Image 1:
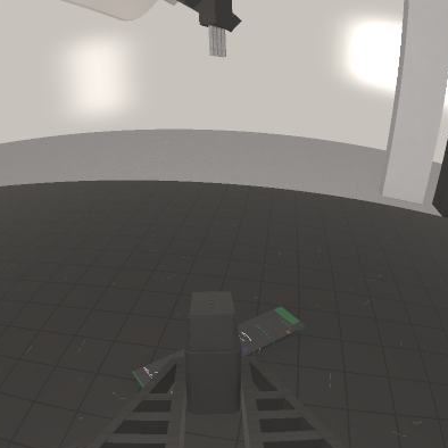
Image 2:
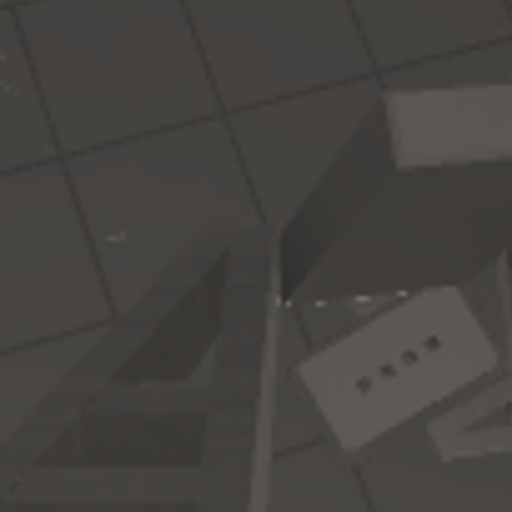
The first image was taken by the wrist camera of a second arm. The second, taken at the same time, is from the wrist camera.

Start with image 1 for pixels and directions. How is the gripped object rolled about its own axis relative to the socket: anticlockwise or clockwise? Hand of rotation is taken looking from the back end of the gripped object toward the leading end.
Clockwise
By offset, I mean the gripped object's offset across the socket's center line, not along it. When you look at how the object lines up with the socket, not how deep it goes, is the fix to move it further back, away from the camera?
No
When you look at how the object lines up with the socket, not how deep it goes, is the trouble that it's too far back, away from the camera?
Yes
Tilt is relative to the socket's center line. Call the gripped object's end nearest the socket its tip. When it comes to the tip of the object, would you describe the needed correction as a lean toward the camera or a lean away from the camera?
Toward
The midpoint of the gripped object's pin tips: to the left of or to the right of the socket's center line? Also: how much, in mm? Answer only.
3 mm right
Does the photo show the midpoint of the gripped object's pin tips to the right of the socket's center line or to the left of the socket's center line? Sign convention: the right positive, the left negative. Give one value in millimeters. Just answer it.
+3
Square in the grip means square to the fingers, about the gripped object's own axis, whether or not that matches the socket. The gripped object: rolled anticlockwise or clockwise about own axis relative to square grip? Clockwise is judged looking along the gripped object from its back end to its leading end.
Anticlockwise
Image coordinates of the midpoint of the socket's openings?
(211, 302)
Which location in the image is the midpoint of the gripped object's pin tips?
(218, 56)
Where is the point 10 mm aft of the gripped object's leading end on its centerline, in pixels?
(216, 15)
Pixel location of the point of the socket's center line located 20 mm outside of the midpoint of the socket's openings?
(210, 214)
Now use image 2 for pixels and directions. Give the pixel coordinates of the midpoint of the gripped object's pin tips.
(341, 294)
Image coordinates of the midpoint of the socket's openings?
(398, 364)
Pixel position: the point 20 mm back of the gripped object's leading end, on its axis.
(429, 204)
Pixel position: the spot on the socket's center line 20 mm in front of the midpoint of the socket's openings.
(398, 350)
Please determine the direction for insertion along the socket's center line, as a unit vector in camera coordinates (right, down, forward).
[0.06, 0.17, 0.98]
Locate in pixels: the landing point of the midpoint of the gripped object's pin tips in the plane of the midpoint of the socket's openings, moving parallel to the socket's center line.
(360, 353)
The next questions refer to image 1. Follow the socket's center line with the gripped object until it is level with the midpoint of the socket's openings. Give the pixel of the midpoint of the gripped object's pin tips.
(223, 298)
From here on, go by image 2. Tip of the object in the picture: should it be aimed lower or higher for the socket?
higher
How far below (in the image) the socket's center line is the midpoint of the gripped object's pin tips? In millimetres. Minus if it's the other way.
-1
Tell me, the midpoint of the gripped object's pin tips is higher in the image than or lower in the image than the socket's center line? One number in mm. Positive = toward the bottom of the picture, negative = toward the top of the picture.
-1
